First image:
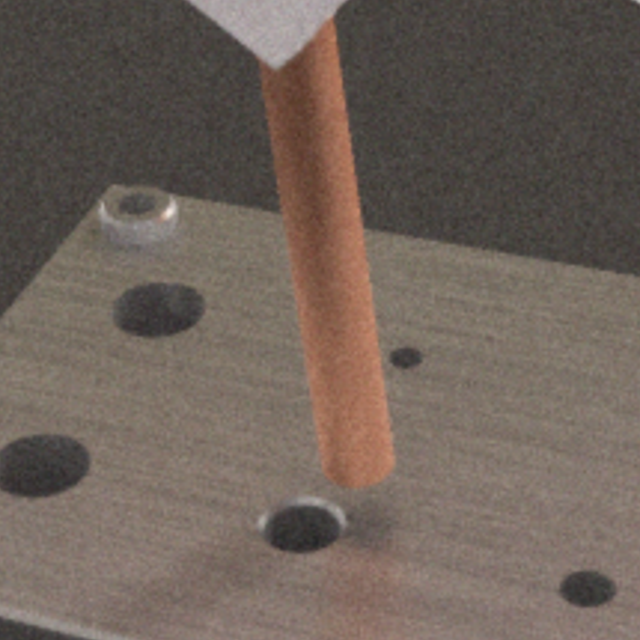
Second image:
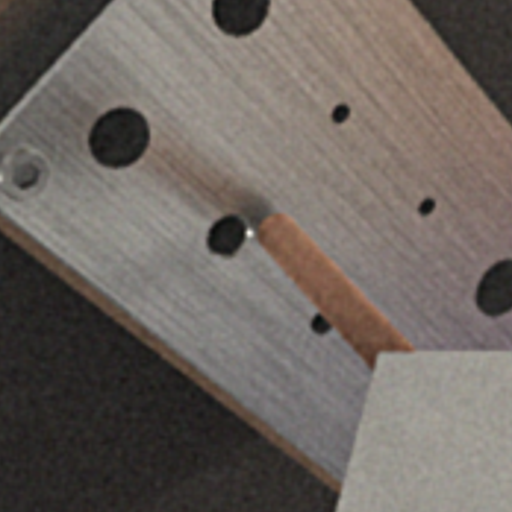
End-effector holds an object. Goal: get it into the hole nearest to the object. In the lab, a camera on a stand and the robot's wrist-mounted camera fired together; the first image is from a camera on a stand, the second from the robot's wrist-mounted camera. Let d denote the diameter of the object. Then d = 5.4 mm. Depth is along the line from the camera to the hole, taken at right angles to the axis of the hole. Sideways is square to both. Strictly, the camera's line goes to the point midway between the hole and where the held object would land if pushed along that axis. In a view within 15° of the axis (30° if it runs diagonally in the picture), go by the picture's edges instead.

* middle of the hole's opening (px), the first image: (301, 524)
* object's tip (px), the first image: (357, 462)
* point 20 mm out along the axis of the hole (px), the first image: (282, 299)
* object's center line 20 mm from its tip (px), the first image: (326, 249)
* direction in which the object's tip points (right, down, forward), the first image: [0.16, 0.84, 0.51]
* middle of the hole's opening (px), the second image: (228, 236)
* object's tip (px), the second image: (276, 231)
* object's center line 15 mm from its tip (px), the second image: (325, 285)
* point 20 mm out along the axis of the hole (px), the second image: (304, 301)
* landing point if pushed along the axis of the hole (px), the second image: (265, 223)
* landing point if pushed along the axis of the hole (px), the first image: (360, 495)

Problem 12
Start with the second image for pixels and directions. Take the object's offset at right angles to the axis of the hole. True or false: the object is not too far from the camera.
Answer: False

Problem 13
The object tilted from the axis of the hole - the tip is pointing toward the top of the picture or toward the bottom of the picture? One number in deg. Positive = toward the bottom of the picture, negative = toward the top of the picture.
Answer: -5

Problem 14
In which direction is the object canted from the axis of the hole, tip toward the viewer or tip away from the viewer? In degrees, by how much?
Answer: 1° away
